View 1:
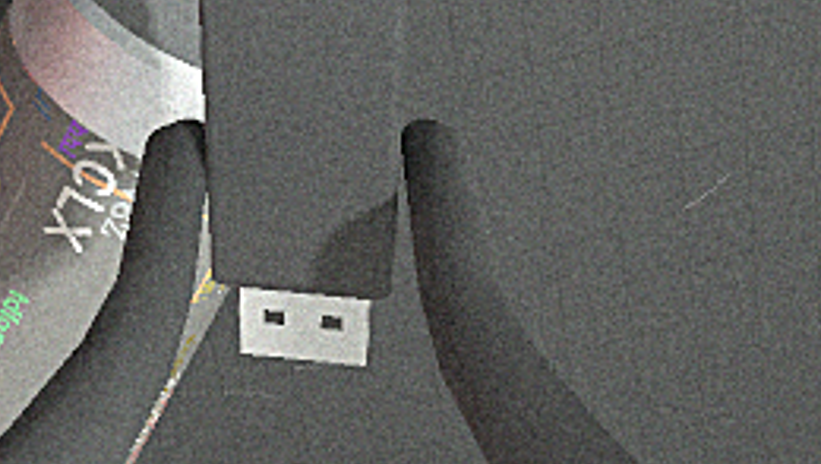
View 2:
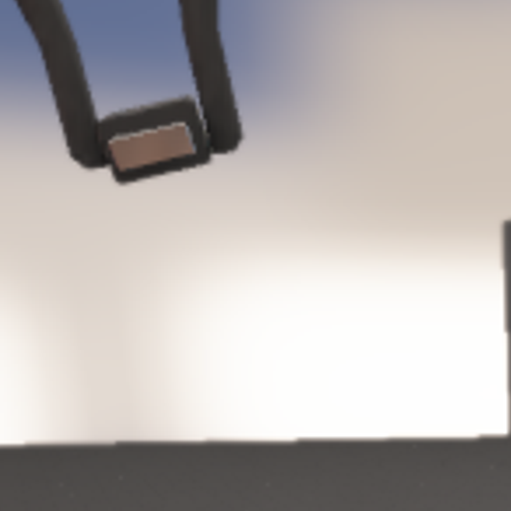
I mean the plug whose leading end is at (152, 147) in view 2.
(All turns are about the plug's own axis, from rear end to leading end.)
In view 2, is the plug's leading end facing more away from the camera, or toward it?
Toward
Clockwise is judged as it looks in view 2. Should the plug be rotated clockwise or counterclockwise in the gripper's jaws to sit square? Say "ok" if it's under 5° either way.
Clockwise
